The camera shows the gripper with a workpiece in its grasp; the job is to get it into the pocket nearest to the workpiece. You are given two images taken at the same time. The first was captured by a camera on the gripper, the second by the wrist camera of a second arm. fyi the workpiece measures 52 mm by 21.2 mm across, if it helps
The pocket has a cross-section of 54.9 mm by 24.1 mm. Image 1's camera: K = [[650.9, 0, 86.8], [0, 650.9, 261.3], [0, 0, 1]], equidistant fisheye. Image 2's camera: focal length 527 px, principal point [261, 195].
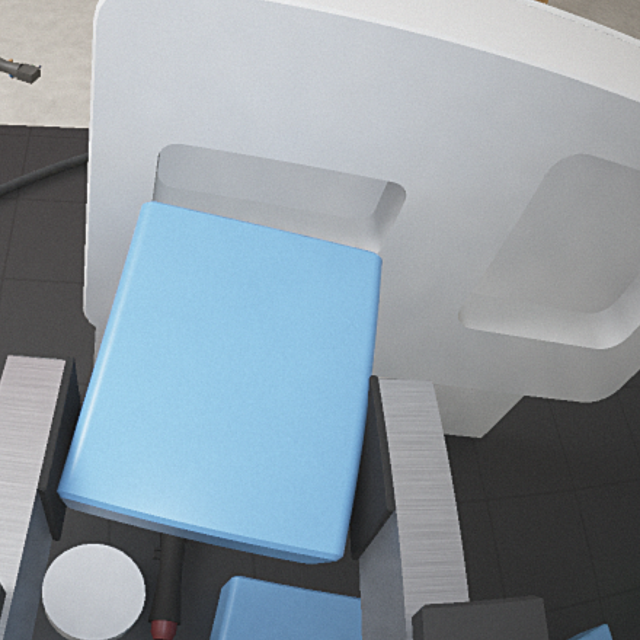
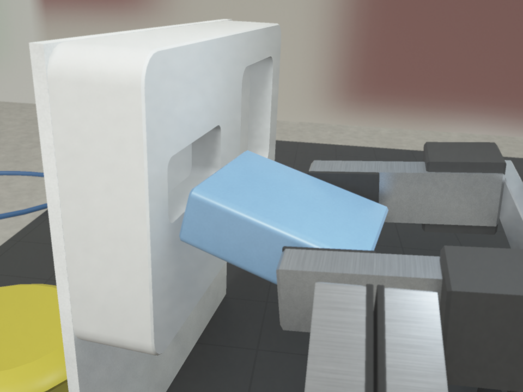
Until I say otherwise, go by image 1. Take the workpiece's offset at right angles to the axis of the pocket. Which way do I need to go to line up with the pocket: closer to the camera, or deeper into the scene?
Closer to the camera.
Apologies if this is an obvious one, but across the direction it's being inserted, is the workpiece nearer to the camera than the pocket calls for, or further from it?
further
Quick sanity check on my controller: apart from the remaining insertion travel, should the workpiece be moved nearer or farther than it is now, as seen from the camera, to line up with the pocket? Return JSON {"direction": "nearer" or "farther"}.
{"direction": "nearer"}
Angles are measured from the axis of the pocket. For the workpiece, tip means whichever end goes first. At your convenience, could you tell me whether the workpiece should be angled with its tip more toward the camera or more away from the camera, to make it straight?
Away
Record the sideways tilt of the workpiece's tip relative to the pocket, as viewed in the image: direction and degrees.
Right, 8°
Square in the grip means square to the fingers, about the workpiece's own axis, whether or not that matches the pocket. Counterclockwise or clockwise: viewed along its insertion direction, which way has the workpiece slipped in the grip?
It has slipped clockwise in the grip.
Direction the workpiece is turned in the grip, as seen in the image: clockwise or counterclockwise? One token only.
clockwise
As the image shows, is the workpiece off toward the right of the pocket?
No
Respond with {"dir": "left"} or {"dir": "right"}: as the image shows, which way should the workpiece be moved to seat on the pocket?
{"dir": "right"}
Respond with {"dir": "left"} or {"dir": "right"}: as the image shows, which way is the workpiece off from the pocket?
{"dir": "left"}
